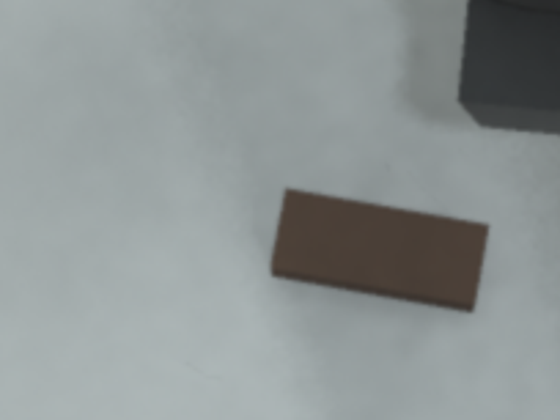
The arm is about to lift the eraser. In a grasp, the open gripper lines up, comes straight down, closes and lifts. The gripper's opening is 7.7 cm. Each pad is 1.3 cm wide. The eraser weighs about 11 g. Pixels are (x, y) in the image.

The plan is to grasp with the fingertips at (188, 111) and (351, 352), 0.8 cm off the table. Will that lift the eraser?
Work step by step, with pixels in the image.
Way in: clear.
The fingers overlap it by 0.4 cm from their tips.
They meet a corner or a slope.
That's too steep for friction to hold.
Answer: No
